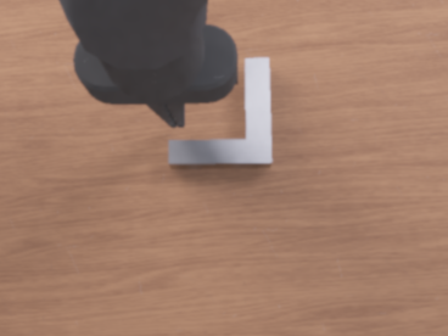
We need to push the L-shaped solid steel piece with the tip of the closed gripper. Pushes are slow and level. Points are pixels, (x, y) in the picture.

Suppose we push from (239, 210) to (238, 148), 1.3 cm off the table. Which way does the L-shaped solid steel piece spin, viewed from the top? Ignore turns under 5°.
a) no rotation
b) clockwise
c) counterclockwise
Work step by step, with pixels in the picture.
In the picture, it goes mostly up.
The center of mass is at (237, 129).
The push's line passes through the center of mass.
Pushing up, through the center of mass, slides it with almost no turn.
Answer: a
